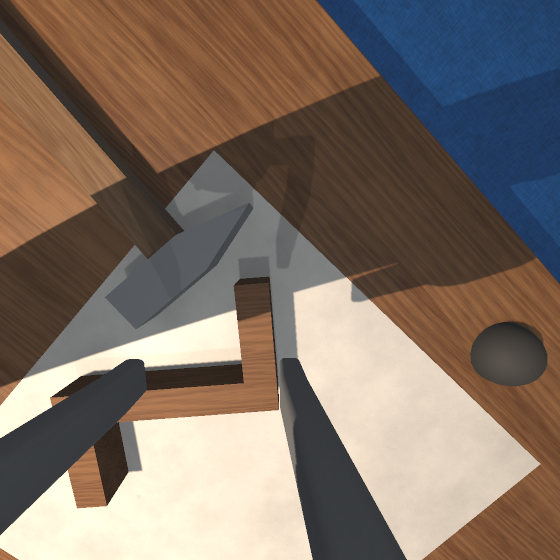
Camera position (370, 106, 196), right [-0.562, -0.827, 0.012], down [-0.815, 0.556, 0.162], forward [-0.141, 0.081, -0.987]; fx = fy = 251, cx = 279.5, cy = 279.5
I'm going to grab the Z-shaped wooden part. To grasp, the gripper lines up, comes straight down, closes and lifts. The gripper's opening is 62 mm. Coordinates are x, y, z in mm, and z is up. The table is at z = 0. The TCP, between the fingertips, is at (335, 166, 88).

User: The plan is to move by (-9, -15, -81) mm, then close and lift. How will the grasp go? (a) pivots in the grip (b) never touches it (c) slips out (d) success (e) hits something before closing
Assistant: d
